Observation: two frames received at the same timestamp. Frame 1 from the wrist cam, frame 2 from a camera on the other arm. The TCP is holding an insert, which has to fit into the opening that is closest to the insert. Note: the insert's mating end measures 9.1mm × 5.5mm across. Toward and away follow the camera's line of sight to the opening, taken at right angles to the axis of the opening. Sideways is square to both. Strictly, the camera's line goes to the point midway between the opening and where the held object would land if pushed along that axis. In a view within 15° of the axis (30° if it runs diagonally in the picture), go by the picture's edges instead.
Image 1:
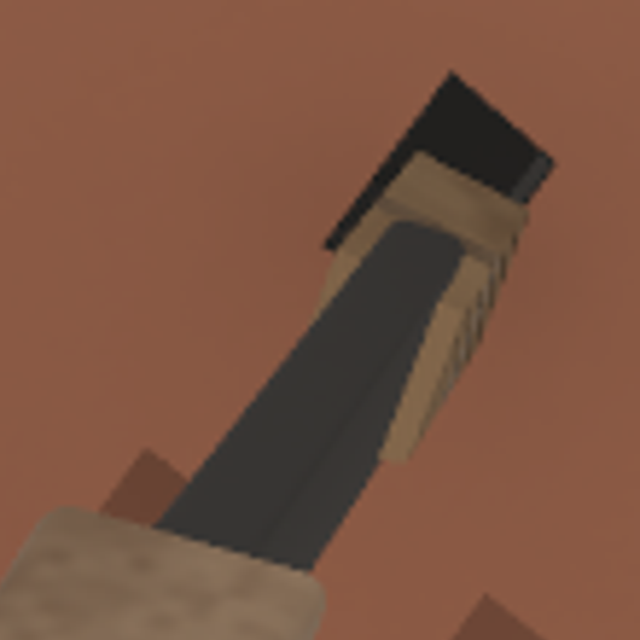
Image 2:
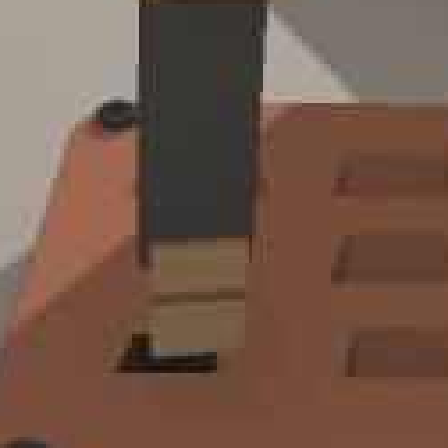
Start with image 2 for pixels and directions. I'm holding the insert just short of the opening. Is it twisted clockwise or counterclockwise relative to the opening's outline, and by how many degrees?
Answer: Counterclockwise, 15 degrees.
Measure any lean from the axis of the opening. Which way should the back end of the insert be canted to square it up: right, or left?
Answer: It should be canted left.
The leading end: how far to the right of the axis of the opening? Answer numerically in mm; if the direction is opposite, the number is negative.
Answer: 2.2
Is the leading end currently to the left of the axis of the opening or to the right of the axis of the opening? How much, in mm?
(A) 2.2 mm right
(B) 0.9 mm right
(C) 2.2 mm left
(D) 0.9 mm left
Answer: A
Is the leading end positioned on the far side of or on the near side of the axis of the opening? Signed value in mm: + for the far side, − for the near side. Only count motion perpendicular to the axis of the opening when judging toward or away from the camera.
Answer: 1.3
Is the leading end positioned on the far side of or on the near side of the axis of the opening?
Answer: Far side
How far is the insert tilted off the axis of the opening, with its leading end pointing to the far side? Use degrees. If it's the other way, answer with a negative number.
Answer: 4
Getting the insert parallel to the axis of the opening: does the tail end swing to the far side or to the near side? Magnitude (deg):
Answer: Far side, 4 degrees
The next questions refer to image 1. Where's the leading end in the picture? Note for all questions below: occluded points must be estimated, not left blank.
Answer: (450, 252)
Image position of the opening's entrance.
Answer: (447, 194)
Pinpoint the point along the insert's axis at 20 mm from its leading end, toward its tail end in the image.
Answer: (319, 437)
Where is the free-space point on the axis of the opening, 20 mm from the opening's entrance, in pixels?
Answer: (369, 343)
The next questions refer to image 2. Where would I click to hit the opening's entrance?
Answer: (170, 352)
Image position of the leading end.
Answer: (192, 337)
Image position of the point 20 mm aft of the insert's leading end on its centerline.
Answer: (197, 170)
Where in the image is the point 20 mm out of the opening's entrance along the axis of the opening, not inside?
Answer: (153, 178)
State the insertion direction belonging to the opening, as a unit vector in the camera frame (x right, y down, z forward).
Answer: [-0.04, 0.80, 0.60]
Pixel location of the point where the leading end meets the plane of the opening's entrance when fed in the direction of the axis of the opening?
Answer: (192, 343)
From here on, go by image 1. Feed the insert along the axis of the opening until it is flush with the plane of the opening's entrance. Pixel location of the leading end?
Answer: (452, 247)
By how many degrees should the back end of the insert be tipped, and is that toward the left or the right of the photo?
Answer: 4°, toward the right.
